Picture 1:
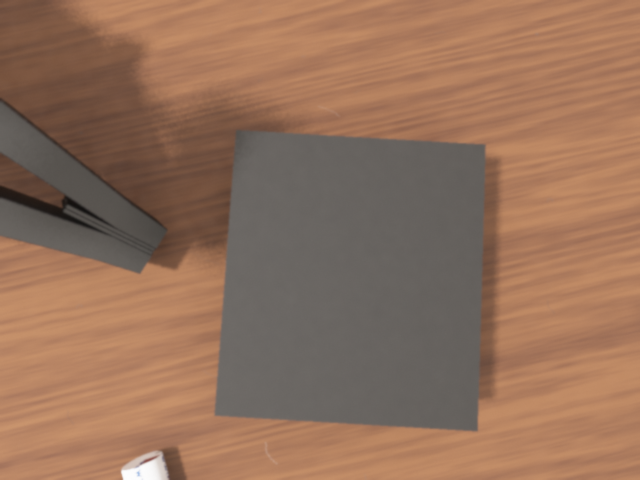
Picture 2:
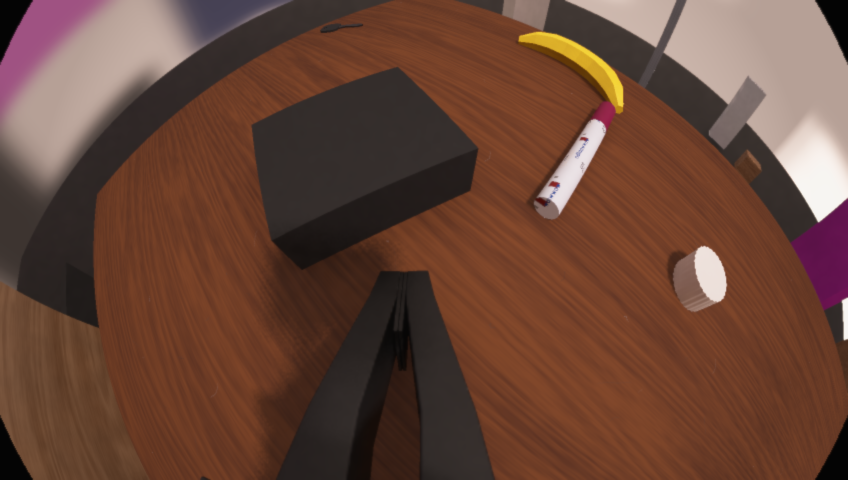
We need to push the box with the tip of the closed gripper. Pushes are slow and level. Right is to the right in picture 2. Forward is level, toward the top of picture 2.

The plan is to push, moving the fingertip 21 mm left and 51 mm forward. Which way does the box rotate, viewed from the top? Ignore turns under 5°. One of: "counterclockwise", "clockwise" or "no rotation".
no rotation

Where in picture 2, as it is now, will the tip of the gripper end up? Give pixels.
(369, 198)

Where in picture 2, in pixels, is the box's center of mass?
(352, 151)
